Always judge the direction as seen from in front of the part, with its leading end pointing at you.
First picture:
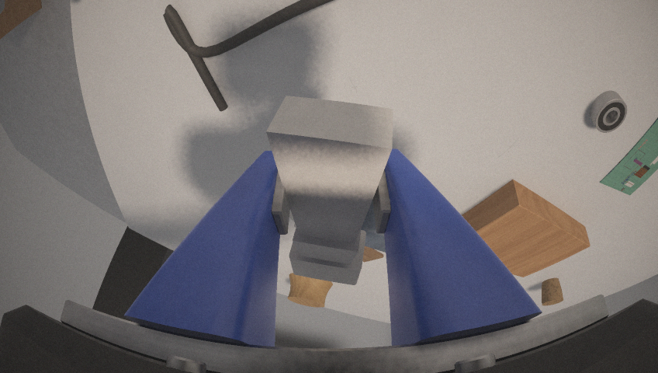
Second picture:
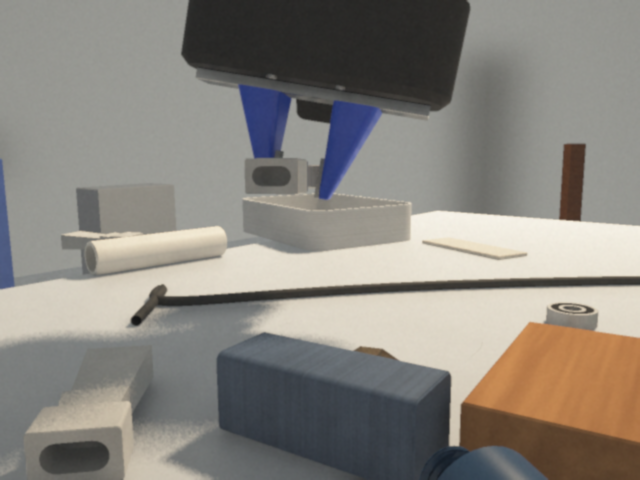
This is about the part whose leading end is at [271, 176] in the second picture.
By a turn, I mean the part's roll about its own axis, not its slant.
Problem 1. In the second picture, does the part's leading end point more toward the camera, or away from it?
toward

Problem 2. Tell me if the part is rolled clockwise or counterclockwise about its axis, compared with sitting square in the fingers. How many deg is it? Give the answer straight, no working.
10.3° counterclockwise

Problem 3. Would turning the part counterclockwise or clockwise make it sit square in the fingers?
clockwise
